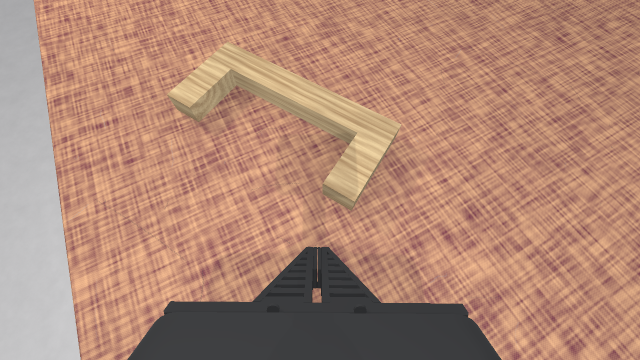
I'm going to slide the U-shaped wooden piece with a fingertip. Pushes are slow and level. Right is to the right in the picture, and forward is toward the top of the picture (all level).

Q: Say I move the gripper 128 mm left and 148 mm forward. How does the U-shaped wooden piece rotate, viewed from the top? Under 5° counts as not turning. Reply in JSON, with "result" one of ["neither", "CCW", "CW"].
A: {"result": "CW"}
